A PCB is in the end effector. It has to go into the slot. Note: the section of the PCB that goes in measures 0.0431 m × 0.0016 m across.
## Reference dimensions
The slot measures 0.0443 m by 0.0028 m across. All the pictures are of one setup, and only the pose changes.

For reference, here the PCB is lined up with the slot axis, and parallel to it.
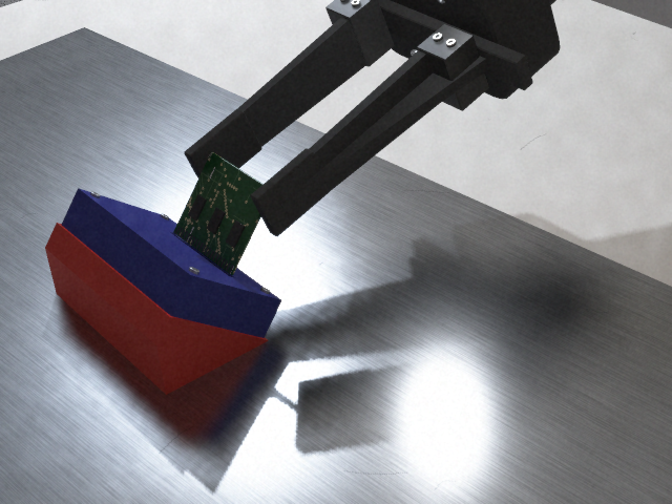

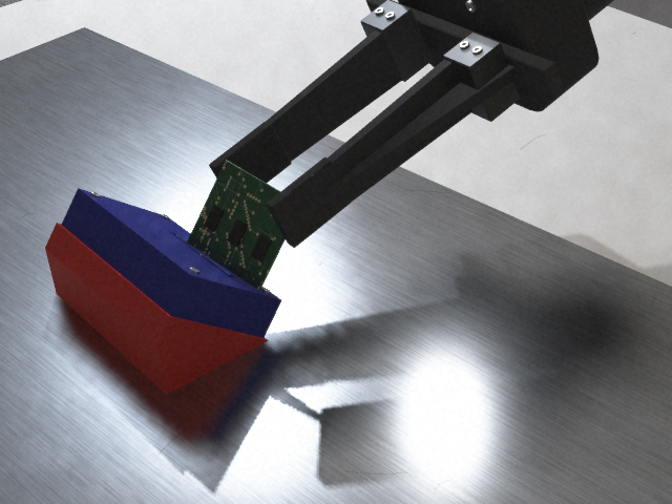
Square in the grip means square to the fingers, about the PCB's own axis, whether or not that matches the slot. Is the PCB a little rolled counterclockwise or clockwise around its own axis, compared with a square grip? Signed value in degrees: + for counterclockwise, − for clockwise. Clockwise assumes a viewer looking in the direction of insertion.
16

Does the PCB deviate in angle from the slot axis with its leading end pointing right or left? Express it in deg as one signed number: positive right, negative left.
0

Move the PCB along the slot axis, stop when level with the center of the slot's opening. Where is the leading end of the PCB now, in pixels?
x=221, y=268

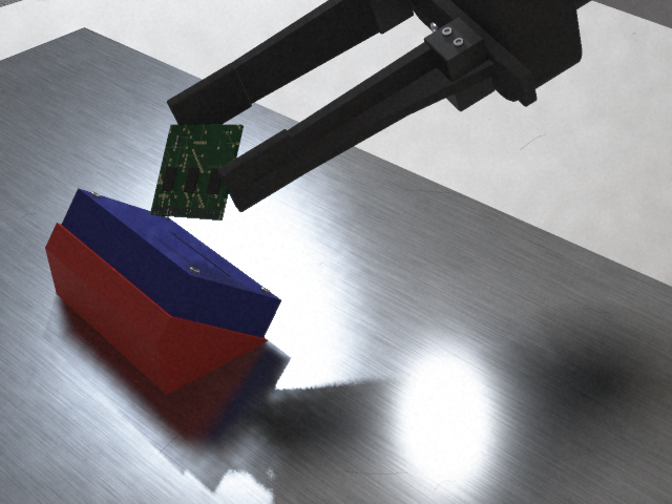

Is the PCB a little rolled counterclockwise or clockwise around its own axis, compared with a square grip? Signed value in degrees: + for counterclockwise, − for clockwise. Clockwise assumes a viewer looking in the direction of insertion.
0

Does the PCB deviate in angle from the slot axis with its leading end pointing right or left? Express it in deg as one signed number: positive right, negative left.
13

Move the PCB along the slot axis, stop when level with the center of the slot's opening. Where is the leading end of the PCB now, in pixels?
x=170, y=249

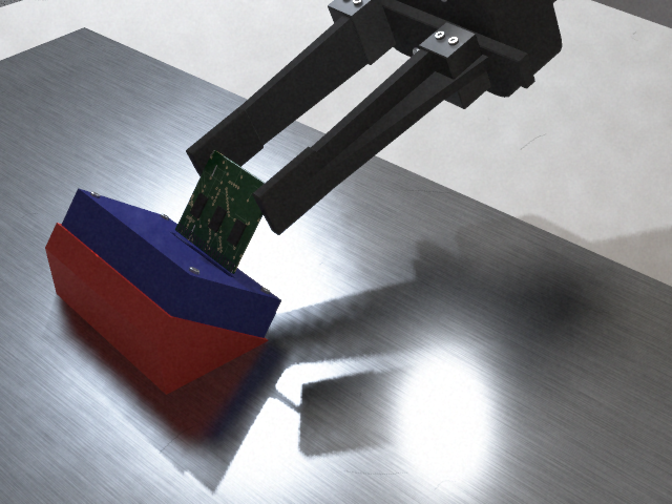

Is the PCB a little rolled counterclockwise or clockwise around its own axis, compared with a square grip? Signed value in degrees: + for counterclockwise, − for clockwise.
0

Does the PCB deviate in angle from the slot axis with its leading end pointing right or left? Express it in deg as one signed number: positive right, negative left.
0

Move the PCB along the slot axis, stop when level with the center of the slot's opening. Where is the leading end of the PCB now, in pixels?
x=202, y=254

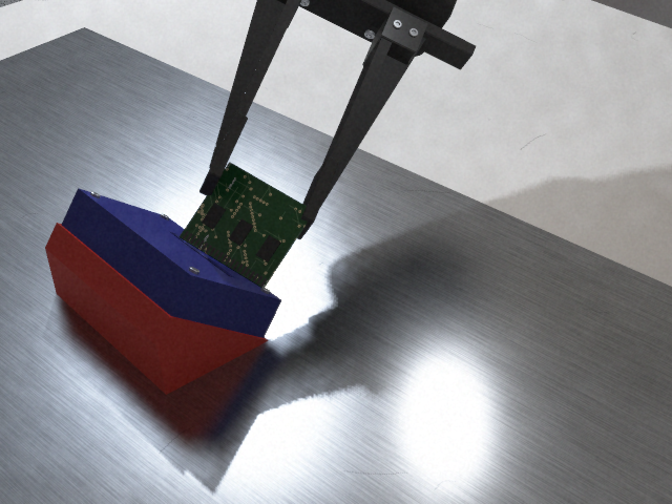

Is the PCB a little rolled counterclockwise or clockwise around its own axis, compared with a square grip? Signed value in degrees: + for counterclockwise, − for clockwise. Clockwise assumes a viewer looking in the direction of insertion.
-24

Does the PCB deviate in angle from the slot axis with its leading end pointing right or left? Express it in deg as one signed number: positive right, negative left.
-8

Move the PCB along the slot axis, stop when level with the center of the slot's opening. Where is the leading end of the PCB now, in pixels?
x=219, y=264

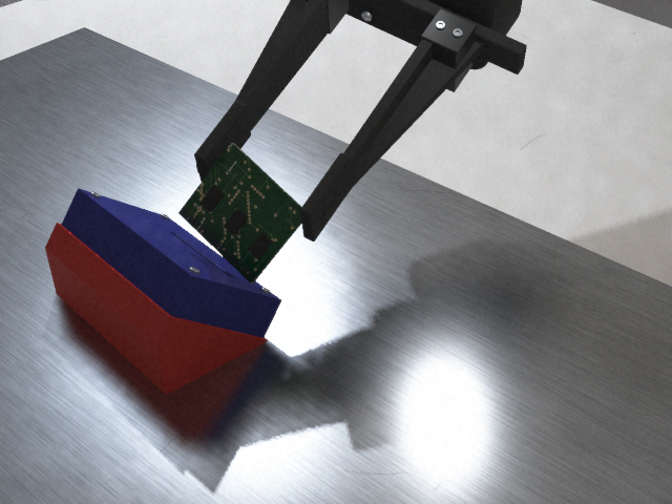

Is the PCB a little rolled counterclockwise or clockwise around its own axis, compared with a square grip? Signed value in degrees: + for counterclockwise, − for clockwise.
-1

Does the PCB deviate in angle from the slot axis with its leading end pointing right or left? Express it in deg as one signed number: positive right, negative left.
-11

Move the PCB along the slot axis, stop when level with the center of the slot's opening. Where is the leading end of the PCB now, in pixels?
x=209, y=261

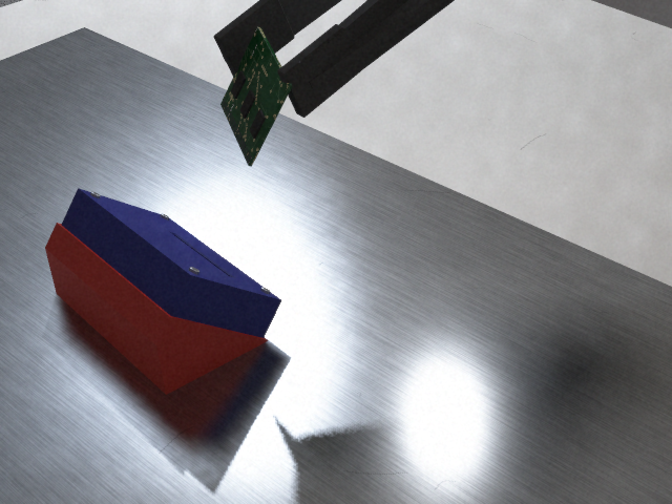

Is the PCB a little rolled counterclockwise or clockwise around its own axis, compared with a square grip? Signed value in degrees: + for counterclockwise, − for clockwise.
-14

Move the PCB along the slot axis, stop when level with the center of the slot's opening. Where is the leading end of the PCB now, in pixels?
x=181, y=248

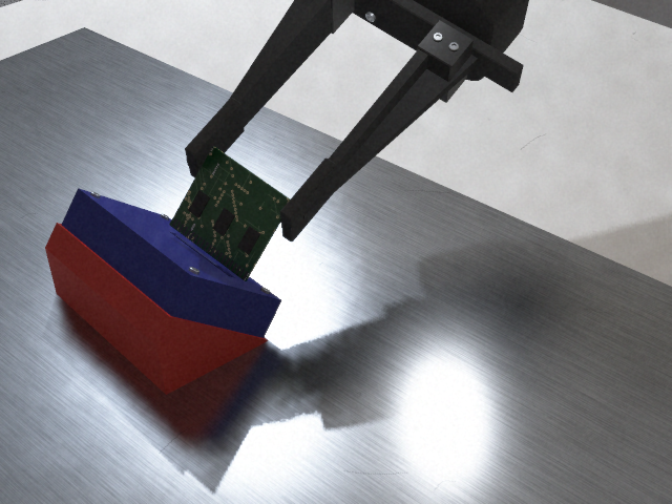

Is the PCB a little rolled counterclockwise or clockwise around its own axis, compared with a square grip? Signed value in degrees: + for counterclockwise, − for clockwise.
-8

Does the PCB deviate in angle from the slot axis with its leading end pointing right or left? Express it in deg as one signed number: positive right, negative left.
-4

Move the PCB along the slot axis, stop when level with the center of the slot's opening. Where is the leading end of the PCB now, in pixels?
x=204, y=257
